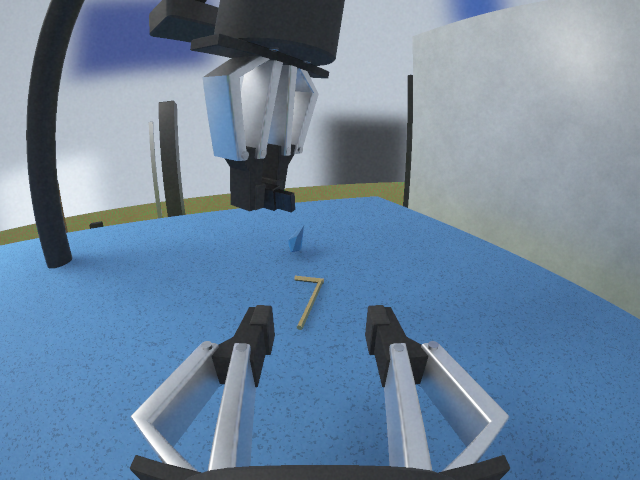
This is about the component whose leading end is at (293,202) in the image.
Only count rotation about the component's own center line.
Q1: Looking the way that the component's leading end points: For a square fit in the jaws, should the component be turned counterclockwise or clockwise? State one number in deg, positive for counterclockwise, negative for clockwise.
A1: +13
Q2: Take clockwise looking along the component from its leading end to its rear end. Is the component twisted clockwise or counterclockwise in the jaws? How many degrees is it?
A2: counterclockwise, 13°
